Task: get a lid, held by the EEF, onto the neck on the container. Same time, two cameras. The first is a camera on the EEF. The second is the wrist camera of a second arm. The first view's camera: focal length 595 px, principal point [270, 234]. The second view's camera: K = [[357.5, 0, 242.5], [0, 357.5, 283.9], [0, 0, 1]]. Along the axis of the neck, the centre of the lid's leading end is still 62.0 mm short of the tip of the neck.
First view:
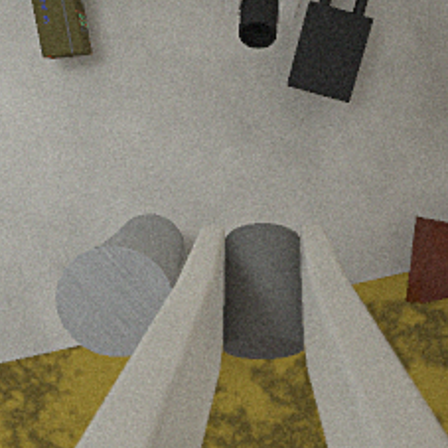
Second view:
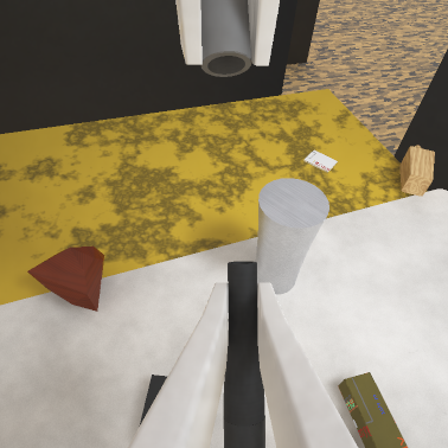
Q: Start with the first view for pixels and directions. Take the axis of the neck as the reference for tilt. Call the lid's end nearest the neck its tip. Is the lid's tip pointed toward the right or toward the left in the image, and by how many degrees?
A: Toward the left, 3.4°

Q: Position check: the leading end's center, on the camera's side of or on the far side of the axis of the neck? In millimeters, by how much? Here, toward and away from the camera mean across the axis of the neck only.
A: camera's side, 1.2 mm

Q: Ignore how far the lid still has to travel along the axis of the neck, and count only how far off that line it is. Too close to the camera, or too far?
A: Too close.
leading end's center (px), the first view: [262, 239]
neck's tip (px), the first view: [257, 34]
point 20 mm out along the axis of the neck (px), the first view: [253, 92]
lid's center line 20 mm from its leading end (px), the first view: [263, 329]
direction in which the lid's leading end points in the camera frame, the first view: [-0.01, -0.89, 0.45]
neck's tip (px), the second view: [242, 262]
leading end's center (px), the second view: [226, 65]
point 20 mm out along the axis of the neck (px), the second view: [241, 202]
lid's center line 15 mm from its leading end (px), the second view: [222, 13]
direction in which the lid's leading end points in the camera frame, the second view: [0.08, 0.99, 0.12]
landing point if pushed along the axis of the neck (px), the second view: [230, 262]
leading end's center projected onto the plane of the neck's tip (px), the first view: [274, 32]
